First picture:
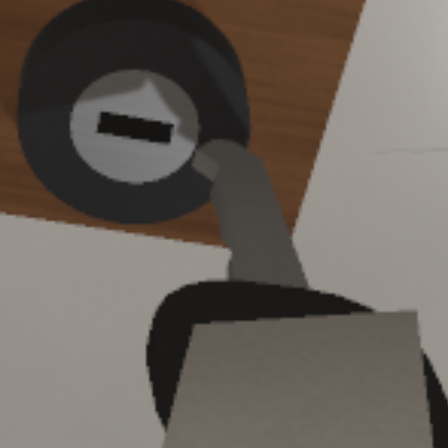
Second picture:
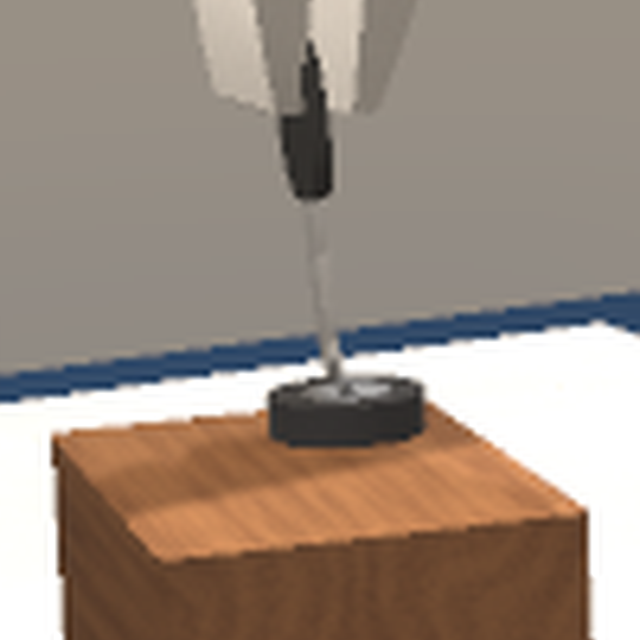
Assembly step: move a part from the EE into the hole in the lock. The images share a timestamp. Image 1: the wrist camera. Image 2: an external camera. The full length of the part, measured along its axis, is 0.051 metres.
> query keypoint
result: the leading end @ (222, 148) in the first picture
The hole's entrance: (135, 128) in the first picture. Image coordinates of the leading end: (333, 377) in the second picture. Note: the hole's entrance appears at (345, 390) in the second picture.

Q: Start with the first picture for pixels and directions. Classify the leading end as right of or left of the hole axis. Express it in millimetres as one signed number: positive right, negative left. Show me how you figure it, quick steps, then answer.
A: Leading end at (222, 148), hole at (135, 128)
Gap along the axis ≈ 0.3 mm
Pushed straight in, it lands at (222, 147)
Its miss has a component of 84.9 px right
Scale that way ≈ 9.74 px/mm
Offset = 84.9 / 9.74 = 8.7 mm
So: +8.7

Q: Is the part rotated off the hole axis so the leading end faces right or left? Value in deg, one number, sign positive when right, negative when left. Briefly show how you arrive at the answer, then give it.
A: Leading end at (222, 148)
30 mm back along its center line: (278, 318)
If it were straight, that would be at (245, 327)
The difference has a component of 32.8 px right
At about 11.45 px/mm, that's 32.8 / 11.45 = 2.9 mm
Its tail end leans asin(2.9 / 30) = 6° that way, so its leading end points left
So: -6

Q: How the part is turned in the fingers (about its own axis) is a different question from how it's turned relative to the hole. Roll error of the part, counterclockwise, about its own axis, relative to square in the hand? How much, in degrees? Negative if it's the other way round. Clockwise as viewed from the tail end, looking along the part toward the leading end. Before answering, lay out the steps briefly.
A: Across its leading end, its midline runs from (212, 147) to (232, 150)
Square in the fingers, that would run from (212, 150) to (232, 146)
So it's rolled about 23° clockwise
So: -23

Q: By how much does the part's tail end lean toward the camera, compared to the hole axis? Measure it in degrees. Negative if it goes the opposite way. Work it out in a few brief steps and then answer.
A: Leading end at (222, 148)
30 mm back along its center line: (278, 318)
If it were straight, that would be at (245, 327)
The difference has a component of 6.0 px toward the camera
At about 8.93 px/mm, that's 6.0 / 8.93 = 0.7 mm
Its tail end leans asin(0.7 / 30) = 1° that way, so its leading end points away from the camera
So: +1

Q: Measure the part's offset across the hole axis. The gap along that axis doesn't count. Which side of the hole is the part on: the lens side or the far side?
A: the far side

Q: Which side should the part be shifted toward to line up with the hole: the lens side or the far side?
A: the lens side
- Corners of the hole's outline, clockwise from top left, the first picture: (100, 110), (174, 123), (169, 144), (96, 132)
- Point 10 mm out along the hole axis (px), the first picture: (137, 180)
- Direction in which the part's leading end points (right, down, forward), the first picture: [-0.21, -0.65, 0.73]
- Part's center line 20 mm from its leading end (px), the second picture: (317, 245)
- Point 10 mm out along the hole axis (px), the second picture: (342, 324)
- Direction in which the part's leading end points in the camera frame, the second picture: [0.12, 0.99, -0.02]
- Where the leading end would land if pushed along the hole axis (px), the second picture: (333, 379)
